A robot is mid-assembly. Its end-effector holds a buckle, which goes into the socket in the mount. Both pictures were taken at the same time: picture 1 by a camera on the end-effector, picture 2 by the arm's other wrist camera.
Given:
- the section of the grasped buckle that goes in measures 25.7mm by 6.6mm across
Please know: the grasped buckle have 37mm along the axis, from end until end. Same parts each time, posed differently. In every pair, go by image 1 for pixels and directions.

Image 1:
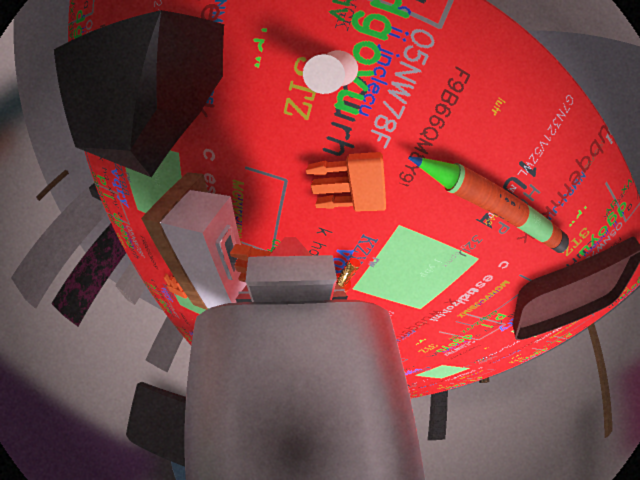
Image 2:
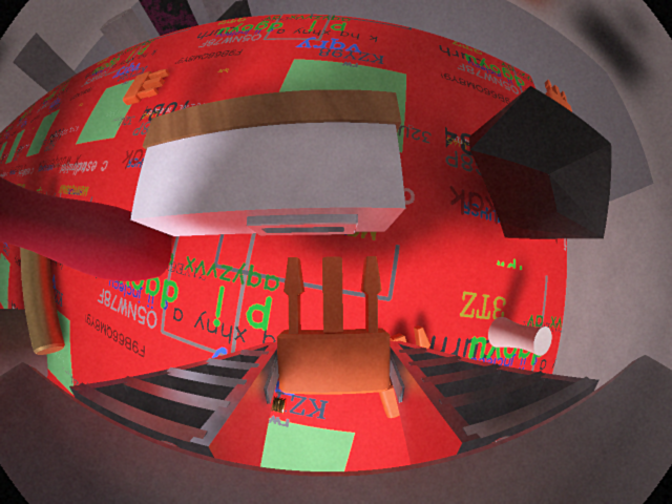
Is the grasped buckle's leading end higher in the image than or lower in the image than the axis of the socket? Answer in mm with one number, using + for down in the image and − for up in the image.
+4
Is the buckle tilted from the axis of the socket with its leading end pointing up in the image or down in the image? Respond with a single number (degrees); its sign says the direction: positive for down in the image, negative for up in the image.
0
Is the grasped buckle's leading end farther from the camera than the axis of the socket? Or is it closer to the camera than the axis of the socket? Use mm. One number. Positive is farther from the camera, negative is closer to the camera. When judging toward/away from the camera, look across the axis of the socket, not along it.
-14
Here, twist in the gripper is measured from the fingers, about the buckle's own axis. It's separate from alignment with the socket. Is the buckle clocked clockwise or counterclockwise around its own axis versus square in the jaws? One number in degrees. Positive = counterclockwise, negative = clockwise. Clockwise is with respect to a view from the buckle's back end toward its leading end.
0
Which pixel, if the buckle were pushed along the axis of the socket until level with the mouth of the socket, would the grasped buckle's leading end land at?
[219, 258]
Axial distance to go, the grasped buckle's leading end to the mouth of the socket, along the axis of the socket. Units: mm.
11 mm

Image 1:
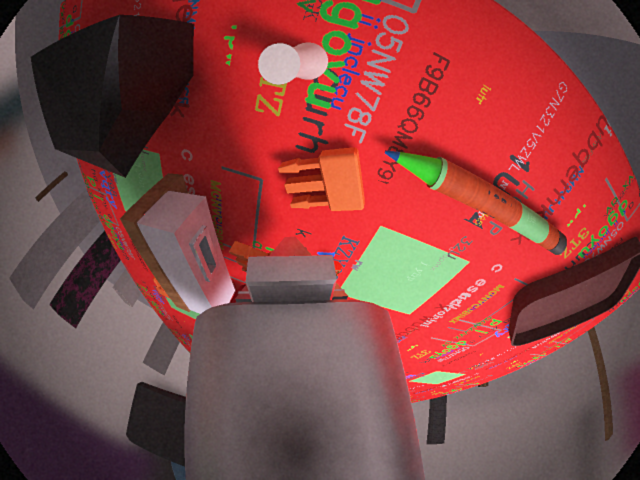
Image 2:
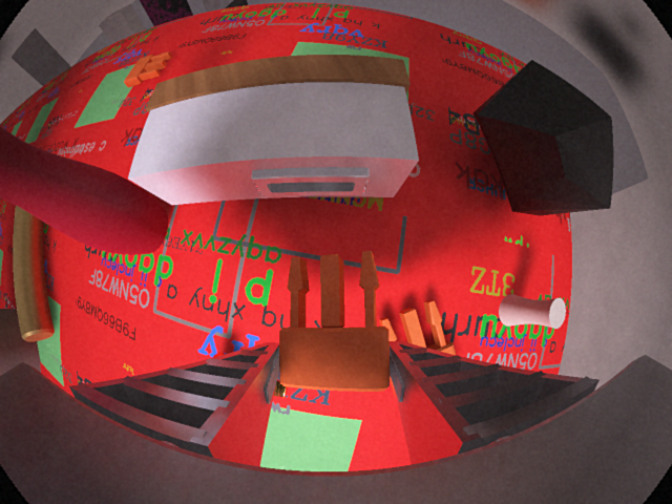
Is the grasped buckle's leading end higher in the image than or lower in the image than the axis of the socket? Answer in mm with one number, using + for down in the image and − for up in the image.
-4
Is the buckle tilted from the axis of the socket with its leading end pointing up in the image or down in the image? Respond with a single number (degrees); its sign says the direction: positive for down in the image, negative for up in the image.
-7
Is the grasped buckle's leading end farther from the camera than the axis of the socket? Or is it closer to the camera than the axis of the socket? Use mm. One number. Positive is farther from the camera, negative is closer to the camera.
-5
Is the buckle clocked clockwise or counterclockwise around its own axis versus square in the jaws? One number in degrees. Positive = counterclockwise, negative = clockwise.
+14
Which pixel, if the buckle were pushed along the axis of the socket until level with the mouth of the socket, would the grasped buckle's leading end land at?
[205, 248]
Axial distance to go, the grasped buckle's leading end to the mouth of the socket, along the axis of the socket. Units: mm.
22 mm

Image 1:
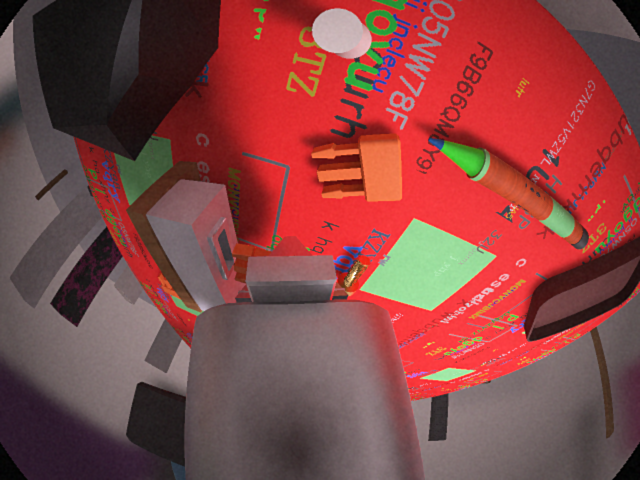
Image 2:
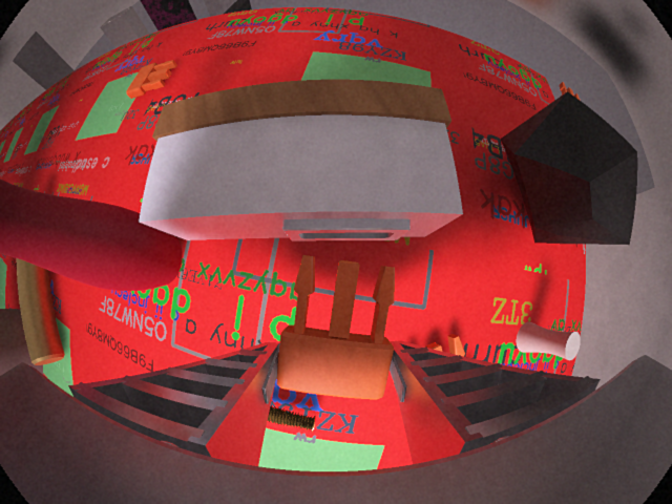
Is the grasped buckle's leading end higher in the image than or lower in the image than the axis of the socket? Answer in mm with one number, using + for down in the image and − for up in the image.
+5
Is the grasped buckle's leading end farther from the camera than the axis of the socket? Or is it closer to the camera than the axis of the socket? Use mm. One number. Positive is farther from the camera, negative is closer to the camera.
-3
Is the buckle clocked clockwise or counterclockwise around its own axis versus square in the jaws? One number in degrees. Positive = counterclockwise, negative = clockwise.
0
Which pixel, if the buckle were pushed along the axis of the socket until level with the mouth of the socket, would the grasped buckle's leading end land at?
[221, 259]
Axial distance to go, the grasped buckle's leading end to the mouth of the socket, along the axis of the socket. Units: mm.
8 mm

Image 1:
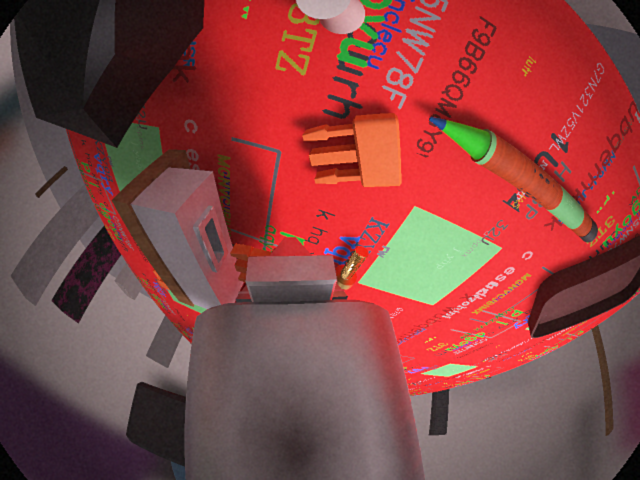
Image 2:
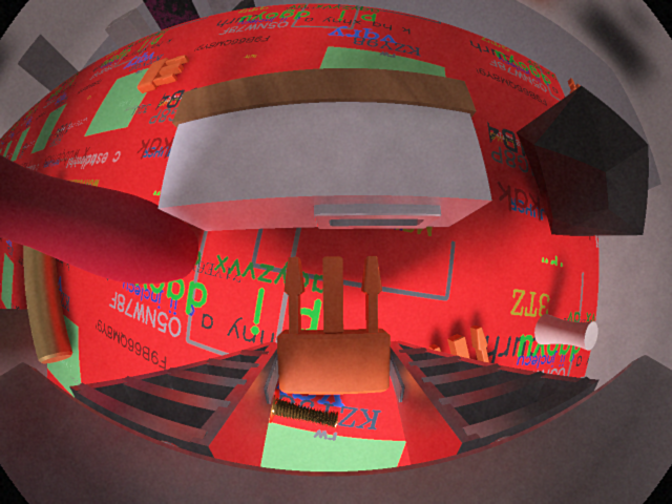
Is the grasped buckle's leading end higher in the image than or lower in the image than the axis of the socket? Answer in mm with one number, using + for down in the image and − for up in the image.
+8
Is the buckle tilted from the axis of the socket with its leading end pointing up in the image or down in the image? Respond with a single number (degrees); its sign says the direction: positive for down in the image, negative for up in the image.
0
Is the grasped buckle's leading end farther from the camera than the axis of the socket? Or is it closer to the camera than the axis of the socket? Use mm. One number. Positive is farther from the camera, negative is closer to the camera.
+10
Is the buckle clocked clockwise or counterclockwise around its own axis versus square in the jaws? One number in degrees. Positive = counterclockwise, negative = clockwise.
0
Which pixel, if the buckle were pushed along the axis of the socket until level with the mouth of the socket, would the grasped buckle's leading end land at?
[220, 258]
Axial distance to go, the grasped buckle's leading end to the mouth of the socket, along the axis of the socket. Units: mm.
10 mm
